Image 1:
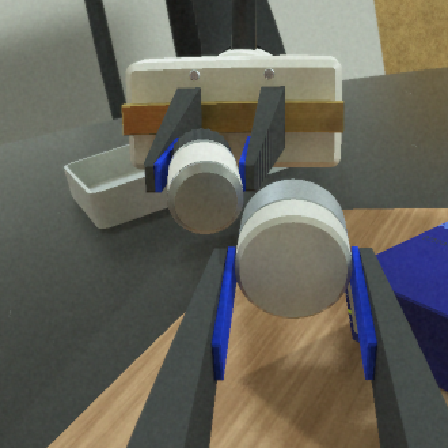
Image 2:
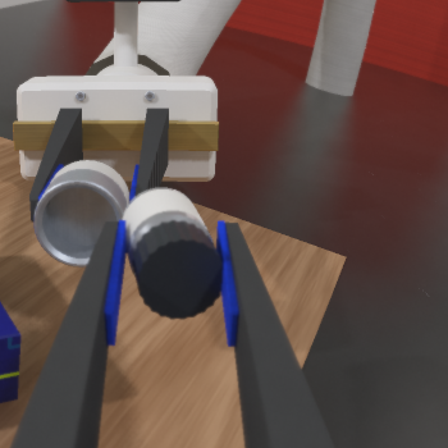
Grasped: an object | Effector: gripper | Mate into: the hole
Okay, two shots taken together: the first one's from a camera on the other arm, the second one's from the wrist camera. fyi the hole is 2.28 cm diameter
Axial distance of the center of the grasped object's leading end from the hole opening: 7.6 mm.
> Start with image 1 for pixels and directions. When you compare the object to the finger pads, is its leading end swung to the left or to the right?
right
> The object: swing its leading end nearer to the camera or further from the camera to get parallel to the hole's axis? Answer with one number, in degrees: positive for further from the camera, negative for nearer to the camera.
1.8
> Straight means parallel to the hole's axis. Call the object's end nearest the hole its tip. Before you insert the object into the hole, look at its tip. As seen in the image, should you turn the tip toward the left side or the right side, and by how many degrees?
The left side, 8.9 degrees
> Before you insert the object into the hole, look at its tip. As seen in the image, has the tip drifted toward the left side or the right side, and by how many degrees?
The right side, 8.9 degrees
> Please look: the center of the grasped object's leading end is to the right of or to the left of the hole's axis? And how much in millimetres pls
left, 24 mm
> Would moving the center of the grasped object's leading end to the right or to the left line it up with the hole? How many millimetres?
right, 24 mm
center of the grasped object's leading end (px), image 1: x=206, y=202
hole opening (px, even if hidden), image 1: x=293, y=227
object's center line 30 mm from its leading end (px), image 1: x=202, y=166
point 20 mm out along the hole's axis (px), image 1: x=293, y=198
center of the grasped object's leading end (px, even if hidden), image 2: x=158, y=221
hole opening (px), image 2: x=78, y=225
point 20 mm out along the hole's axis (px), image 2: x=68, y=252
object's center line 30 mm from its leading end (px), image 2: x=176, y=265
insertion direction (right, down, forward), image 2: [-0.03, -0.38, 0.92]
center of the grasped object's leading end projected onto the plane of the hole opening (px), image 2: x=159, y=212
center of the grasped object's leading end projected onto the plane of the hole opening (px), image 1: x=202, y=213
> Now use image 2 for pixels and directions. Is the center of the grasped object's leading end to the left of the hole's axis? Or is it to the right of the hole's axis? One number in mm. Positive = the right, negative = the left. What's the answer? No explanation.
22
